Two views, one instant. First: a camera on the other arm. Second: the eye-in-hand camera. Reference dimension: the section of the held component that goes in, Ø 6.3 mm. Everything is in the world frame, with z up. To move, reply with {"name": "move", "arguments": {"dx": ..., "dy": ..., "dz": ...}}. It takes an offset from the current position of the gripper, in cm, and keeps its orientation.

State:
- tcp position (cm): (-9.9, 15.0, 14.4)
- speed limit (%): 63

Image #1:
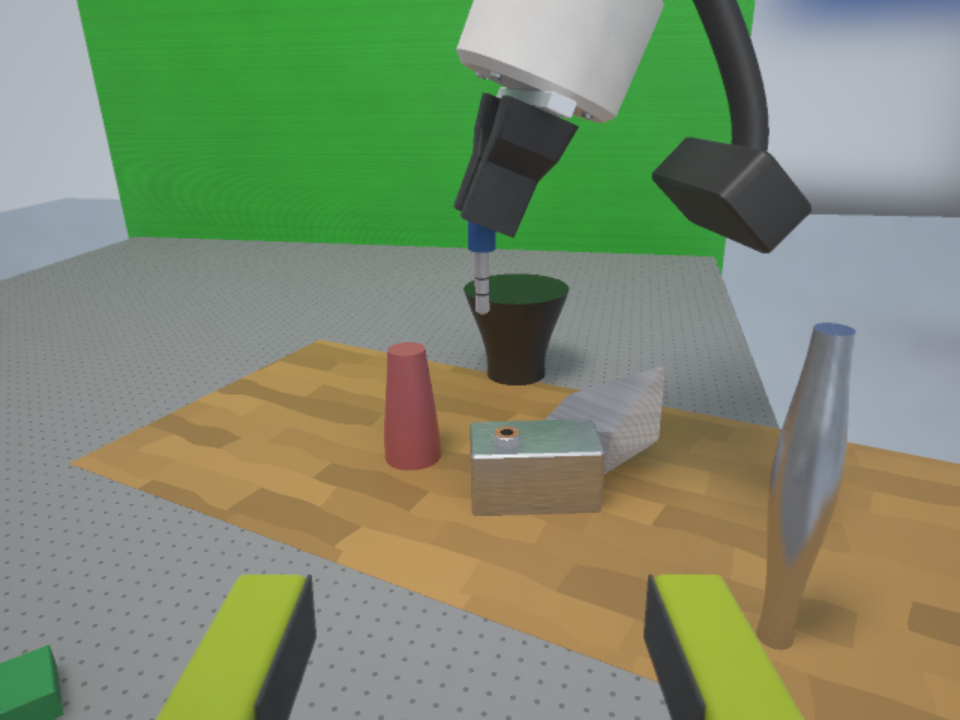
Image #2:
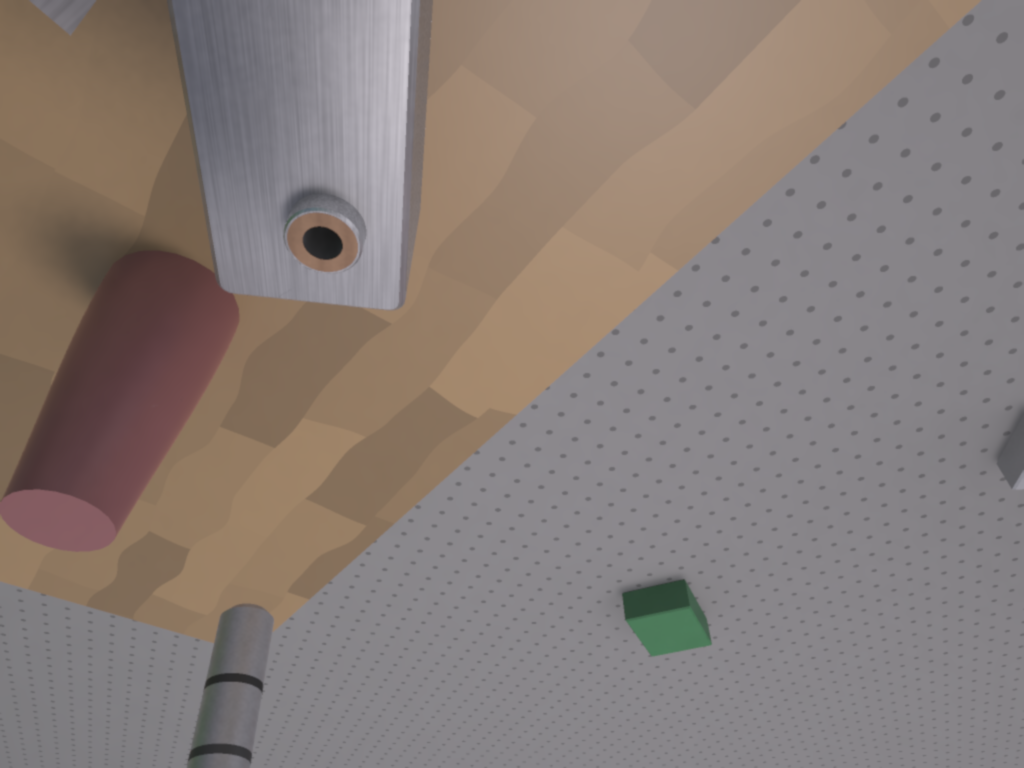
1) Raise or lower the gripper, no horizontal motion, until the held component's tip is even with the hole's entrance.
{"name": "move", "arguments": {"dx": 0.0, "dy": 0.0, "dz": -6.3}}
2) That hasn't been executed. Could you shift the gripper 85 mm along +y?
{"name": "move", "arguments": {"dx": 0.0, "dy": 8.5, "dz": 0.0}}
